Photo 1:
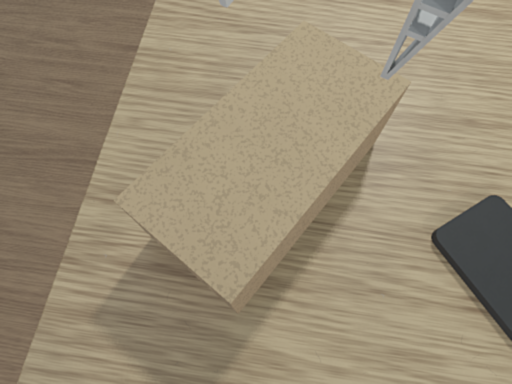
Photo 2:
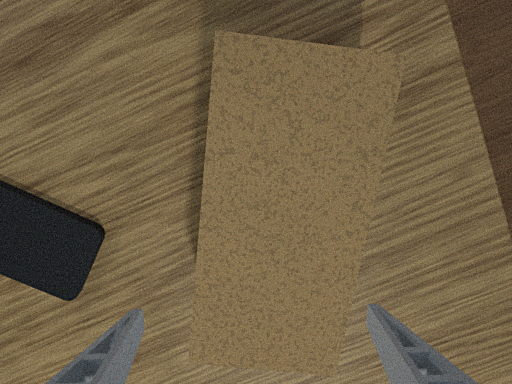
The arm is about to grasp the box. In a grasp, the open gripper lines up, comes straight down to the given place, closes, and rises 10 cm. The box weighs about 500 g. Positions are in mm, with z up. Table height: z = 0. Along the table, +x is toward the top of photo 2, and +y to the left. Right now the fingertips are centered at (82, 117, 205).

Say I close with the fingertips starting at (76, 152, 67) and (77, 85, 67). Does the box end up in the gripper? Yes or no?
No
